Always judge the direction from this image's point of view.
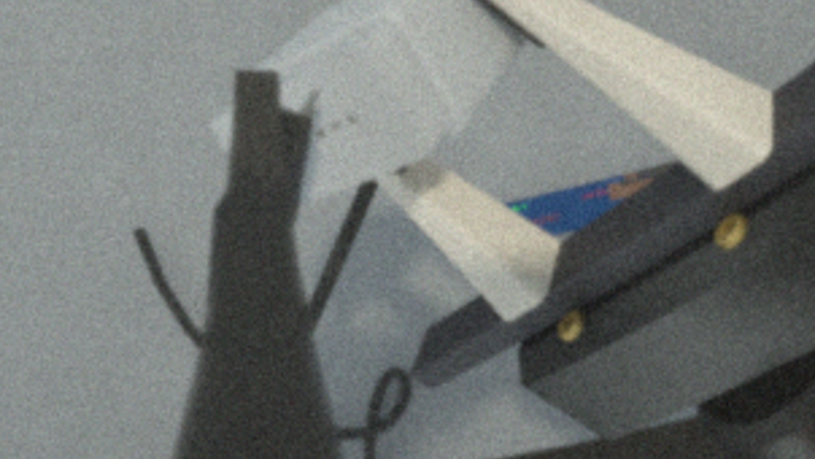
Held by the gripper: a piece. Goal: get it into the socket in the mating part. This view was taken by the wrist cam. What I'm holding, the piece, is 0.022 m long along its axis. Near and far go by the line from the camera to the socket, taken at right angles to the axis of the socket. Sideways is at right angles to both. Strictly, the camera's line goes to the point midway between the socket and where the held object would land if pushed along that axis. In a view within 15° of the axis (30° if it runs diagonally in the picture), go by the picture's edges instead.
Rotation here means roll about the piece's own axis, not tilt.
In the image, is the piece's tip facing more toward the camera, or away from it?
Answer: away
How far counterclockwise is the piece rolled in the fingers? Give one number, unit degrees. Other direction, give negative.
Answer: -8
